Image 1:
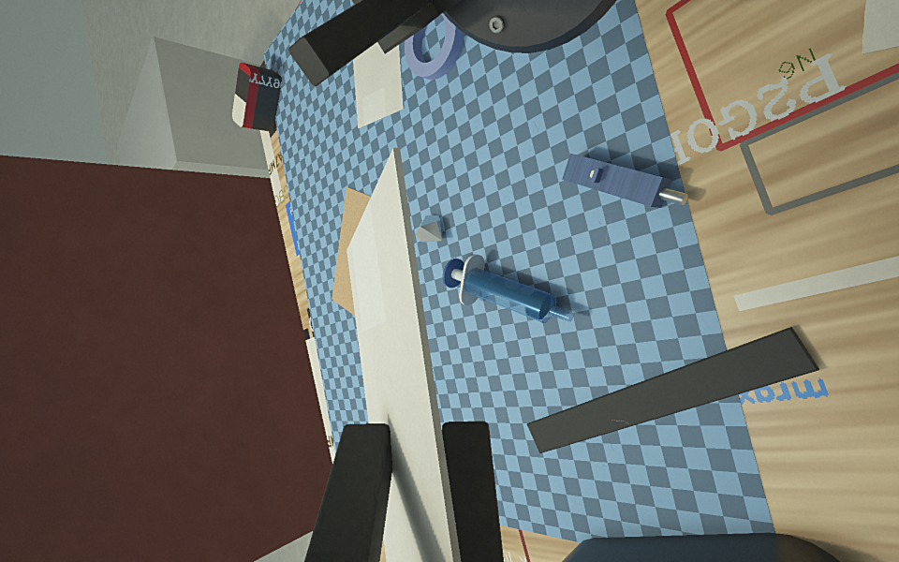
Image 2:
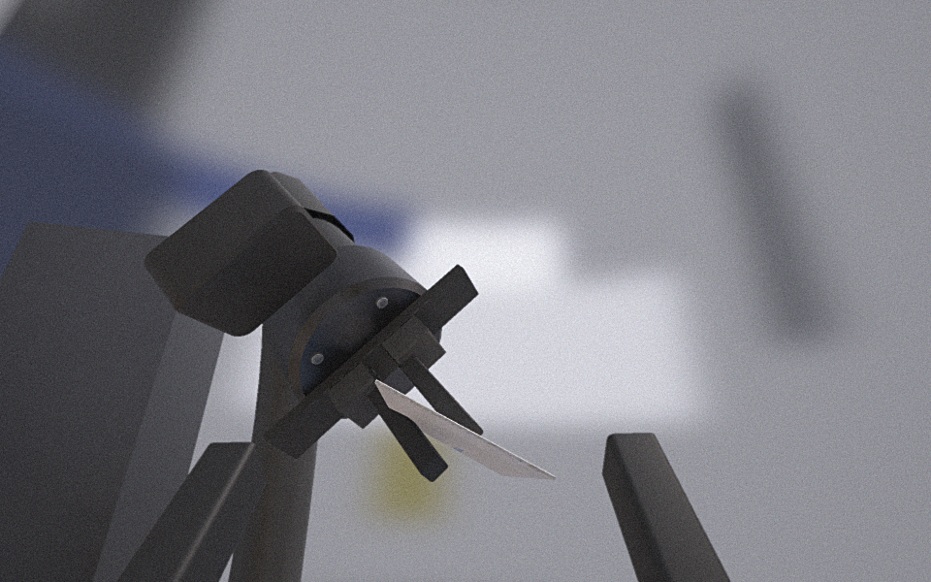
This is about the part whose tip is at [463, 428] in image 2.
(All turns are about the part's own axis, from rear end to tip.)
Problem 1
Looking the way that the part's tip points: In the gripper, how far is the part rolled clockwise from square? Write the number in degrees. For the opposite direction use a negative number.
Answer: 19.8
